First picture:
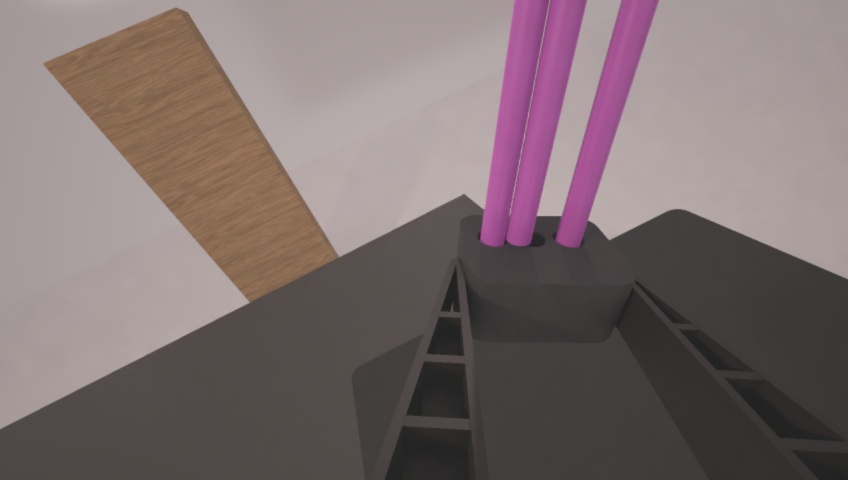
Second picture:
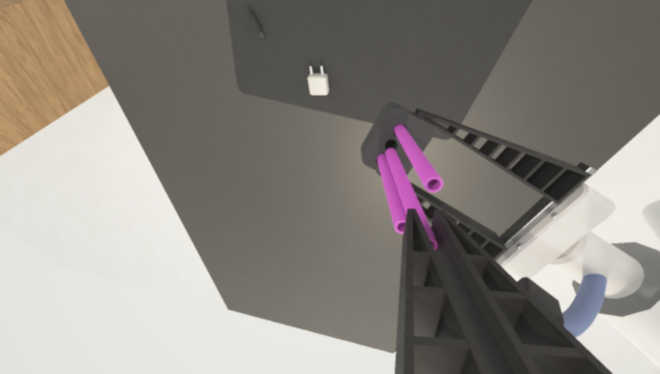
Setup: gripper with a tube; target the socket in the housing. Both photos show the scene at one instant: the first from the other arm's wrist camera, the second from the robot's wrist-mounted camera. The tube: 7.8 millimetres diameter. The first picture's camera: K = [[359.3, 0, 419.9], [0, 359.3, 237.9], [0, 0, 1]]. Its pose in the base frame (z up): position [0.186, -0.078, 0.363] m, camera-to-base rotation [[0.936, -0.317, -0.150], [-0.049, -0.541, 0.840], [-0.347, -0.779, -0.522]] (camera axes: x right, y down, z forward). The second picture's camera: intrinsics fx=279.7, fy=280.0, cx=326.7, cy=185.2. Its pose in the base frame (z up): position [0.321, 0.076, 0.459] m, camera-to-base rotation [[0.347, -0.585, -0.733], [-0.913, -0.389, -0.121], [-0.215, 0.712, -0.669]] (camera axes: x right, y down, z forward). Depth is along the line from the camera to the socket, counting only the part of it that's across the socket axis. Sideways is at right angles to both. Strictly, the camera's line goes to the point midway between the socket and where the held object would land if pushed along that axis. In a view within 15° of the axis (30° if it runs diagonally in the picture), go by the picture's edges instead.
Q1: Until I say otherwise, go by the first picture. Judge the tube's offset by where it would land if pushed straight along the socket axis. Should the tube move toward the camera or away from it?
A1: away

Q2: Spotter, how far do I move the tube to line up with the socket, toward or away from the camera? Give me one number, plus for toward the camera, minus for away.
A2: -3.9 mm

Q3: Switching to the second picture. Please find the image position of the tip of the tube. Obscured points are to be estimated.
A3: [390, 153]

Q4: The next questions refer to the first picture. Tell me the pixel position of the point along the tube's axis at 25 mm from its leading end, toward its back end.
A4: [533, 165]

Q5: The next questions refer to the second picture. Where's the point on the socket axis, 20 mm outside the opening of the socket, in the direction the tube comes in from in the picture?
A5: [395, 155]

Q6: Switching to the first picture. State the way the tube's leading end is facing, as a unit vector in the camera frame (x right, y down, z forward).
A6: [-0.03, 0.84, 0.54]

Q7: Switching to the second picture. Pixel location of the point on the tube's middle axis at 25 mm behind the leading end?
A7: [395, 165]

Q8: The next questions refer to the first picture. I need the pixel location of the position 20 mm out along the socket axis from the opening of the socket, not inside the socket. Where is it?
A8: [543, 181]

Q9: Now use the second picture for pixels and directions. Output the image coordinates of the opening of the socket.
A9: [391, 145]

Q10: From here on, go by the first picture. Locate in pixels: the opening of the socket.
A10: [530, 238]

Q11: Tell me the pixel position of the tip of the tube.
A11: [518, 239]

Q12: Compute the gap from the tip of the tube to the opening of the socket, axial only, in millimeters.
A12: 0.9

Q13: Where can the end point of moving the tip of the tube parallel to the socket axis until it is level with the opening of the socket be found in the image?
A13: [517, 241]

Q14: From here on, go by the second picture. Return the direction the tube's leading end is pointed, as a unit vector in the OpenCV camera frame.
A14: [0.07, -0.44, 0.90]

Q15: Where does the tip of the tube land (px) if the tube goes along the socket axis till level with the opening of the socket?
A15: [390, 152]

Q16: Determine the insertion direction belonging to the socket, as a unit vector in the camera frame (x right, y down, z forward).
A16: [0.07, -0.44, 0.90]
